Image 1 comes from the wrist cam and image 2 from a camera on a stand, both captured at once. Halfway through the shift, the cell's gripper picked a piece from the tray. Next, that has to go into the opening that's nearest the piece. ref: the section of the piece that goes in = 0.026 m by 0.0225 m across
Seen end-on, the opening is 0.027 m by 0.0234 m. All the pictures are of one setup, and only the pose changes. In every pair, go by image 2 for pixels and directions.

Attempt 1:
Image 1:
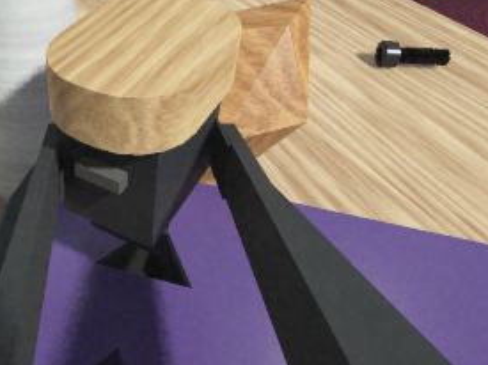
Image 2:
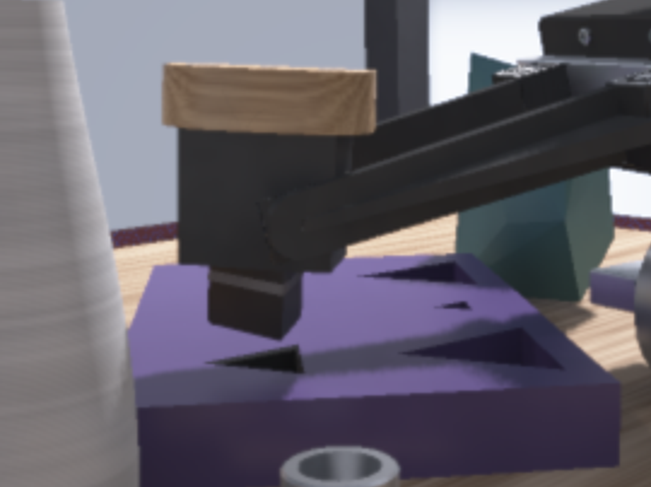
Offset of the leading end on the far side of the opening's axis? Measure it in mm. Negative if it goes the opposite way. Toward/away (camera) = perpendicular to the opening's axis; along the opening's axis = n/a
-4.3
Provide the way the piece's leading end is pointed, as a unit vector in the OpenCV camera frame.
[-0.04, 0.99, 0.14]
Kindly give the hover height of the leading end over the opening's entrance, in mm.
9.7 mm

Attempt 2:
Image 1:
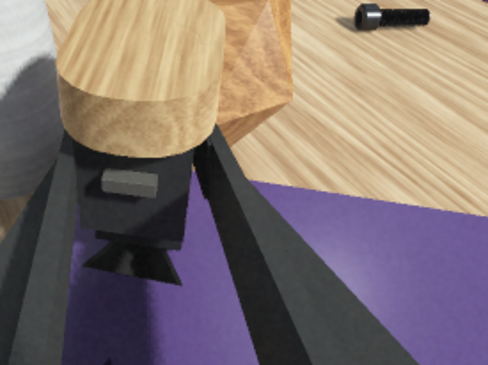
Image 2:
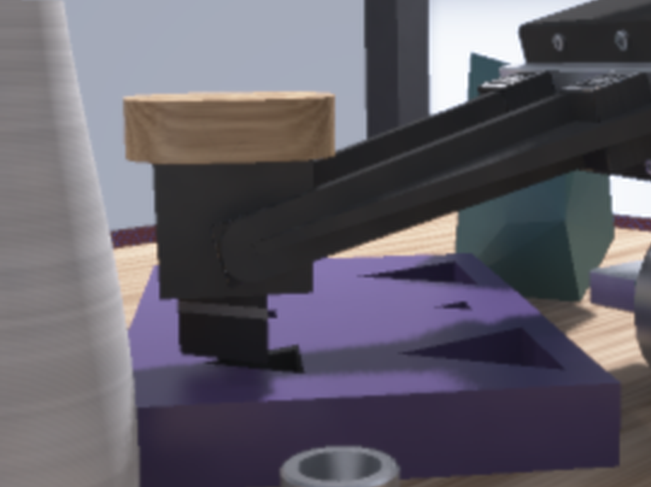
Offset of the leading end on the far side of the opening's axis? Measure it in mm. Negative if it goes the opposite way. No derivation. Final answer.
-0.3
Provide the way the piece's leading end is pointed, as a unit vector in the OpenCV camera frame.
[0.01, 0.99, 0.16]
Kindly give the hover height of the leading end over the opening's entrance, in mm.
2.6 mm

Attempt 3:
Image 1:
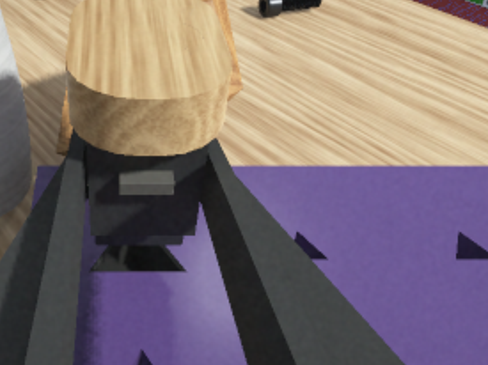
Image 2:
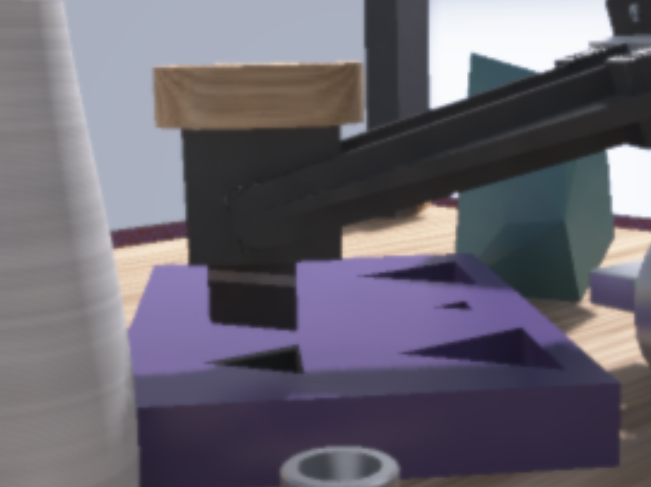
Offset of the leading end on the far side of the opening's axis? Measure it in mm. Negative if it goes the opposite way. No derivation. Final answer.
0.0
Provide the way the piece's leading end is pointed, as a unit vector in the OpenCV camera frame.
[0.02, 0.99, 0.15]
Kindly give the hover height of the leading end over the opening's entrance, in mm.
10.4 mm

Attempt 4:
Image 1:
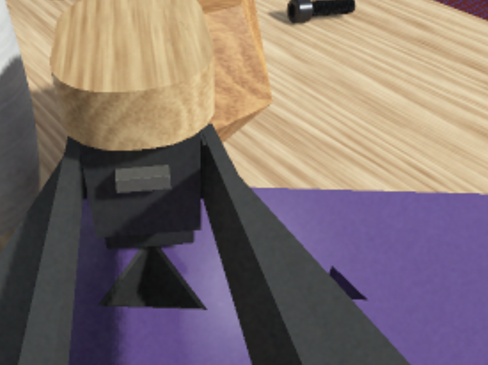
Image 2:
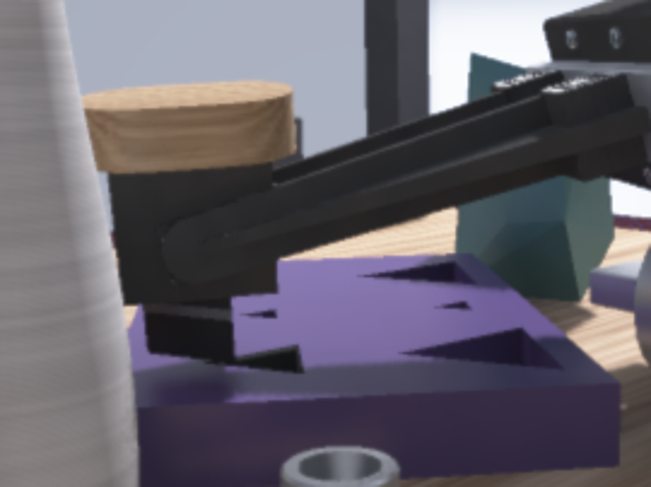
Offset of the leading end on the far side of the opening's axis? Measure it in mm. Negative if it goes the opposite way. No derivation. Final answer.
-0.4
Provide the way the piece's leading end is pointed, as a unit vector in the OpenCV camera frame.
[0.04, 0.97, 0.26]
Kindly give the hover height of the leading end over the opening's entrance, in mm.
4.0 mm
